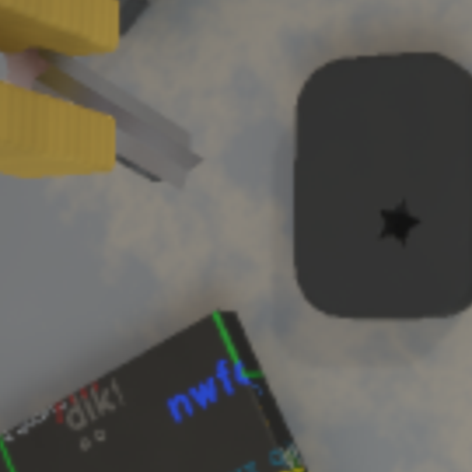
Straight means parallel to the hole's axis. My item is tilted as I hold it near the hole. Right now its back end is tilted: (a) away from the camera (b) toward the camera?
a

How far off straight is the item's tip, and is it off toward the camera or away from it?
9°, toward the camera

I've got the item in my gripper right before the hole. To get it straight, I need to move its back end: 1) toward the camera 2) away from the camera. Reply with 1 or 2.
1

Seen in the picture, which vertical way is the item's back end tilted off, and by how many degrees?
Up, 10°

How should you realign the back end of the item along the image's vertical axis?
Tilt it down

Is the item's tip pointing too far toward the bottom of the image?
Yes
